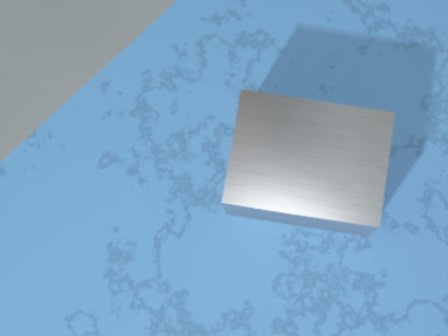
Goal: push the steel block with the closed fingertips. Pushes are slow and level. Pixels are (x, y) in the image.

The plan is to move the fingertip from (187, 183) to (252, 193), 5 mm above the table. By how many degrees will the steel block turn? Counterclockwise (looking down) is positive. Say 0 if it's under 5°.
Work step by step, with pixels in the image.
In the image, it goes mostly right.
The center of mass is at (306, 166). Projected to the push's height, it's at (305, 171).
The push's line passes below the center of mass.
Pushing right, below the center of mass, turns it counterclockwise.
Answer: 17
